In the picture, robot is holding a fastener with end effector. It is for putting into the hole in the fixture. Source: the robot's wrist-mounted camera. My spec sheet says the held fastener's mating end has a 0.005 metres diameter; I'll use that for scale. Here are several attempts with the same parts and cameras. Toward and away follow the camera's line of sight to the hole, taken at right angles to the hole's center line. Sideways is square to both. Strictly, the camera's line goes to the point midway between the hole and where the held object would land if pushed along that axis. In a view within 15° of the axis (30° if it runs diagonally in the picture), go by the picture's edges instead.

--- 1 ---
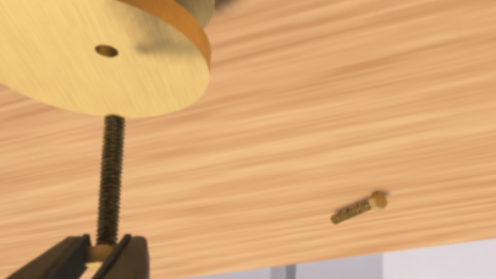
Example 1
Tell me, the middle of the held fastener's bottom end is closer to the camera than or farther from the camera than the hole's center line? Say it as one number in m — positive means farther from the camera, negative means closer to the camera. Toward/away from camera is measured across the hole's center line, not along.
0.000
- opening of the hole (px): [106, 51]

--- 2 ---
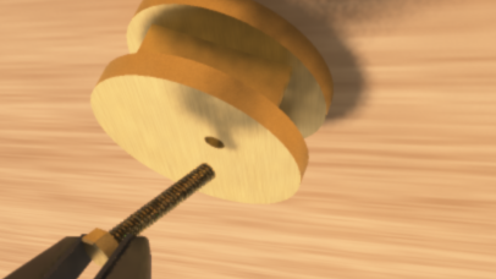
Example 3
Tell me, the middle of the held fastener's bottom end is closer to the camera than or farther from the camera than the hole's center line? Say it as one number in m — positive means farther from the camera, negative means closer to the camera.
0.000
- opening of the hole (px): [214, 142]

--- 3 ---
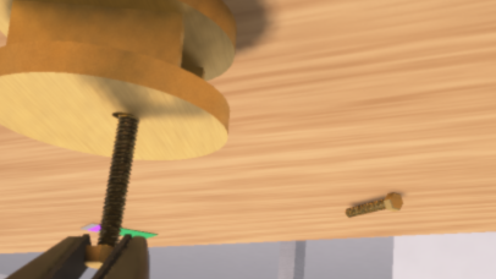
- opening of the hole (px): [123, 116]

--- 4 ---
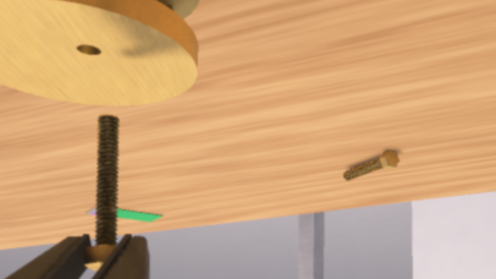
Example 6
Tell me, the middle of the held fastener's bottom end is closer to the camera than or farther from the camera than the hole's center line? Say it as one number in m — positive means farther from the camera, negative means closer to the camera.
0.002
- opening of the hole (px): [89, 50]

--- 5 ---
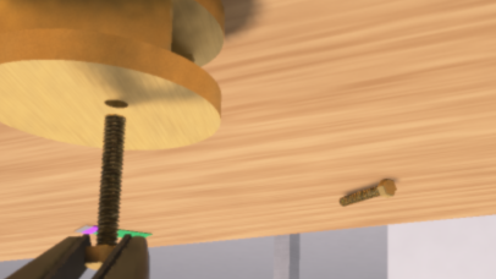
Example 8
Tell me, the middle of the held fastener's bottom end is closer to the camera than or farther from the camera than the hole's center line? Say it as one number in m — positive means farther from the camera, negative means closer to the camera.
0.000
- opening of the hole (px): [116, 103]
